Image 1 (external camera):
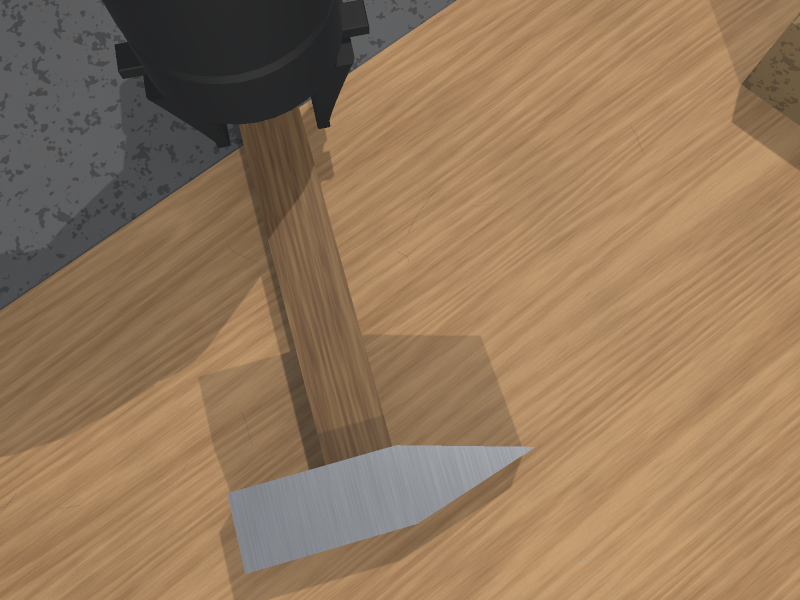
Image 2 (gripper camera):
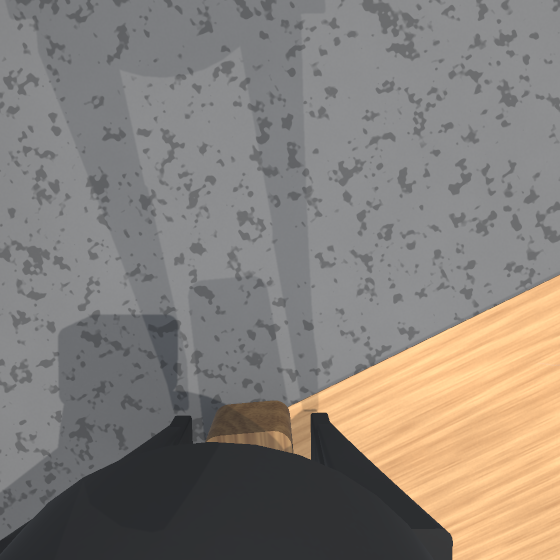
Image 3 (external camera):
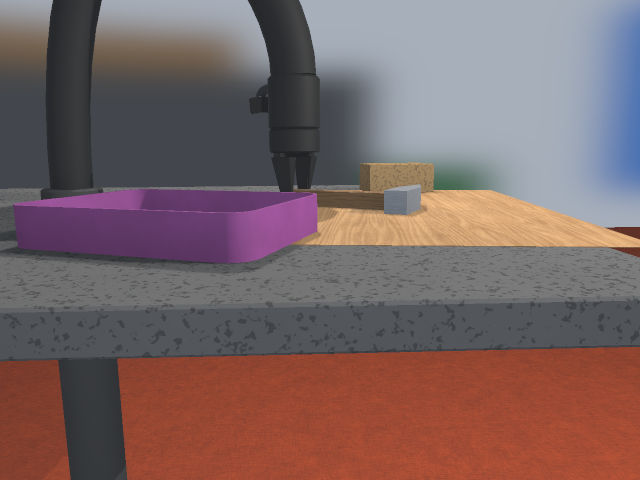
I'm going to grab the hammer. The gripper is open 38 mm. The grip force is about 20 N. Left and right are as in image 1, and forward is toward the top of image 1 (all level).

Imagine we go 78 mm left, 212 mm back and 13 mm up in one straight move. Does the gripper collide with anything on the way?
Yes
